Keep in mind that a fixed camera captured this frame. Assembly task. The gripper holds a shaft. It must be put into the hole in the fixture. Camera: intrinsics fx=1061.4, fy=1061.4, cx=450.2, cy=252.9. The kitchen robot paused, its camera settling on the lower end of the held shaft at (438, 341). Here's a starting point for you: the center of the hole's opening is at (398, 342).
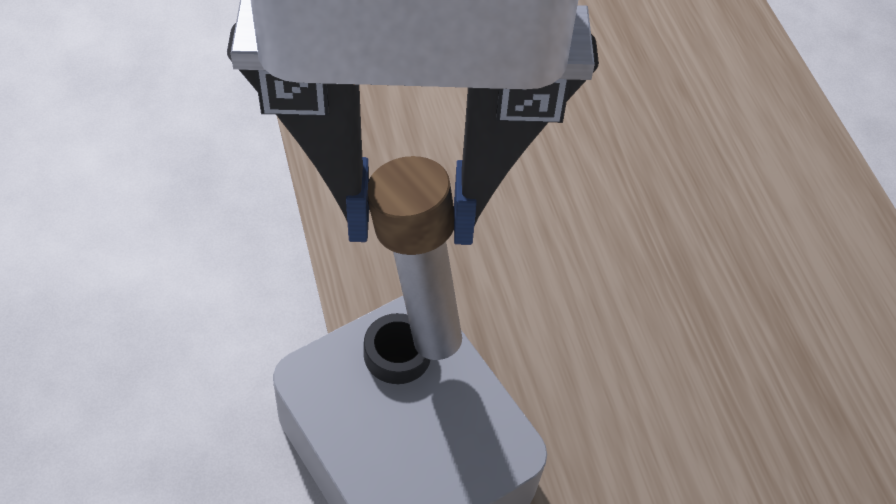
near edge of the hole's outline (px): (395, 363)
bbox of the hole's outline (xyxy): [374, 321, 422, 363]
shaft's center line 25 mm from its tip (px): (429, 297)
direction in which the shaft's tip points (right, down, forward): [0.10, 0.63, 0.77]
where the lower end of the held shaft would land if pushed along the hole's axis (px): (437, 352)
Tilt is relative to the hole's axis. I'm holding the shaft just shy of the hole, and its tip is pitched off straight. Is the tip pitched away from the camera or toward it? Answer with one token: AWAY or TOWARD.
TOWARD
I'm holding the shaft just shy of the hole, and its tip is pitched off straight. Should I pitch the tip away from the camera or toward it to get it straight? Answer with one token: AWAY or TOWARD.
AWAY
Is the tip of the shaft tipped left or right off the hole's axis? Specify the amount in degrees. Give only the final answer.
10° right
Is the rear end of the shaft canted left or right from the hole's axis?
left
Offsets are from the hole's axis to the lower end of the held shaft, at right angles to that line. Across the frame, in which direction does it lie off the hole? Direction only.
right
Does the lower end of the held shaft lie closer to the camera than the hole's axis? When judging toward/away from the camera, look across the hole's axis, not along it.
yes
